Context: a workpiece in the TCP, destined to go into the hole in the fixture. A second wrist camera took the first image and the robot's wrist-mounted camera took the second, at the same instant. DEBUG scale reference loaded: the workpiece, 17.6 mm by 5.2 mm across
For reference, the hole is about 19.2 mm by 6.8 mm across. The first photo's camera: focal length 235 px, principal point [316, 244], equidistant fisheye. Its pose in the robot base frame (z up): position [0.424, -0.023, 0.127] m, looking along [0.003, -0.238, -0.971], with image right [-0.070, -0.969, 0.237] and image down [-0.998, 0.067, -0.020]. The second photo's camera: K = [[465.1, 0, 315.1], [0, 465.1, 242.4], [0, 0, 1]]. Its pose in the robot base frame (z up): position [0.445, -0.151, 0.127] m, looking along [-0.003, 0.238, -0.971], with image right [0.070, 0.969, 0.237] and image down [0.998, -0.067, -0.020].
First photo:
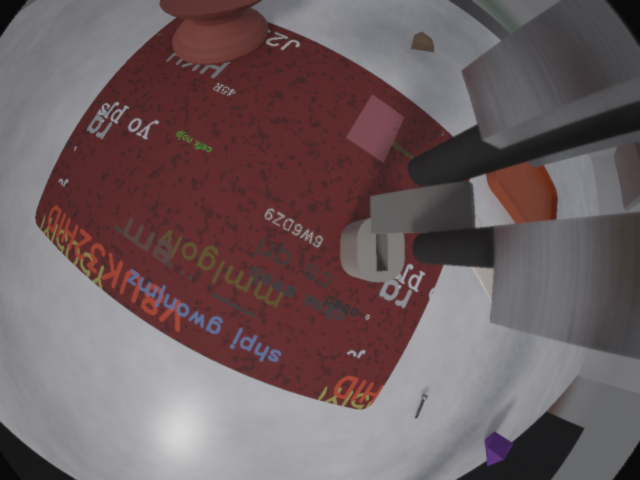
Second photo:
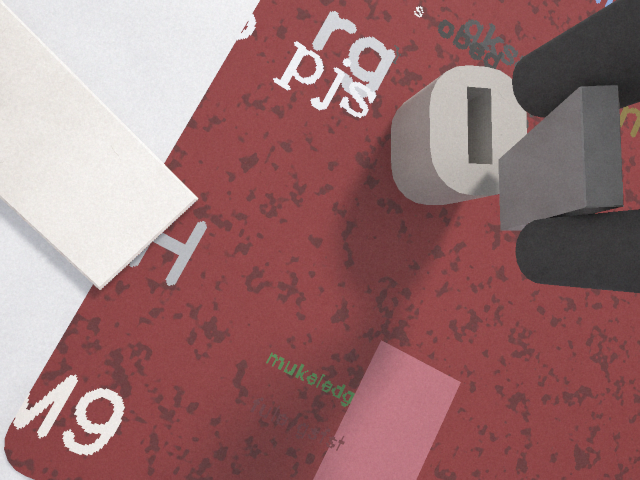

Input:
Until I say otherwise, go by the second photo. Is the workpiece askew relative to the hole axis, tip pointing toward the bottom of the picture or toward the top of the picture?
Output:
down

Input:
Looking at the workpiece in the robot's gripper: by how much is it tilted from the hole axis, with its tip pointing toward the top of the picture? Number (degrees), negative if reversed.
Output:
-8

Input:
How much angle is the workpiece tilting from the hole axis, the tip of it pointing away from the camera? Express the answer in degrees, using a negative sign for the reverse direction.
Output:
21

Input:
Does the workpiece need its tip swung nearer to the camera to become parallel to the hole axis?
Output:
yes

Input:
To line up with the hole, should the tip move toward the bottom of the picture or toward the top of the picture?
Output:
up

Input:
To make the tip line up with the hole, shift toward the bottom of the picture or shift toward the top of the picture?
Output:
up
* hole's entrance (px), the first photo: [382, 252]
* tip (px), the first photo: [373, 215]
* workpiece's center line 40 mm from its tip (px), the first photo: [452, 207]
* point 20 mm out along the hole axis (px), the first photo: [405, 252]
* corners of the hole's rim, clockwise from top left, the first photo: [375, 232], [387, 232], [388, 270], [376, 271]
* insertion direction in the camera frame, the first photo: [-0.24, 0.02, 0.97]
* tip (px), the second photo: [510, 194]
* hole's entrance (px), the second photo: [479, 125]
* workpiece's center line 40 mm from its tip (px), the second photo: [577, 158]
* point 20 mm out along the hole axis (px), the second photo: [535, 100]
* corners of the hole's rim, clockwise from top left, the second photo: [467, 86], [491, 88], [492, 164], [468, 163]
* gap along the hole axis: 3 mm
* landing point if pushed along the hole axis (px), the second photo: [501, 196]
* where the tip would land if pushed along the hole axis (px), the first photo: [370, 216]
